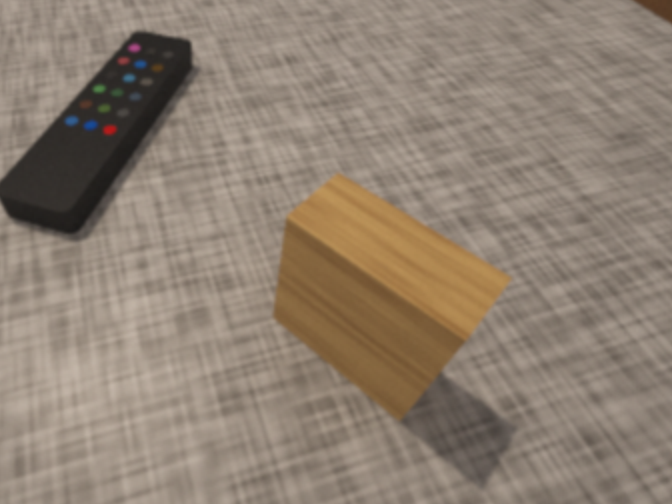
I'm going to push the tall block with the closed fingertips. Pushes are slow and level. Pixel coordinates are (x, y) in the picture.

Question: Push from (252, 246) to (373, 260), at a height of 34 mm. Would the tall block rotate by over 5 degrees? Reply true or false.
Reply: true
